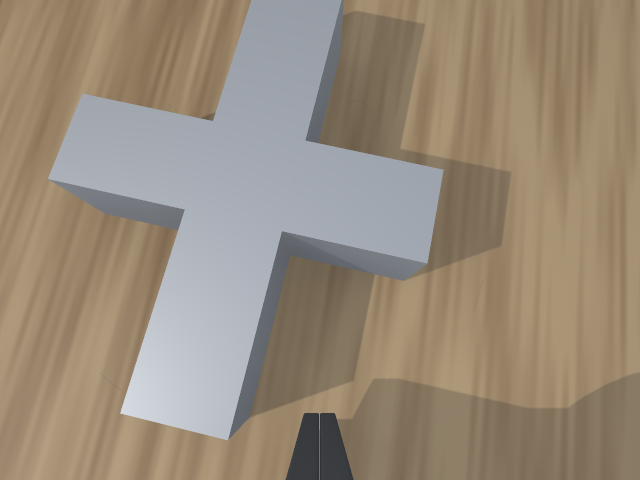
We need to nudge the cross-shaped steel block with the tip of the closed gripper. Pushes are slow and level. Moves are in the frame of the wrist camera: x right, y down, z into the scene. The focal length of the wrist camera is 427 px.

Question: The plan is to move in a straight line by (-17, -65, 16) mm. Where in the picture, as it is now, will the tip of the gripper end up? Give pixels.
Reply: (264, 199)

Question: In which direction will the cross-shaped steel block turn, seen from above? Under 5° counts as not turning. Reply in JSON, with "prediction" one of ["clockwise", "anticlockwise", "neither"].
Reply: {"prediction": "neither"}

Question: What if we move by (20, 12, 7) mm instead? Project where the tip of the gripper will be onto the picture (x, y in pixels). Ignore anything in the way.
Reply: (388, 468)

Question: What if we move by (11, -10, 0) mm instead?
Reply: (361, 398)
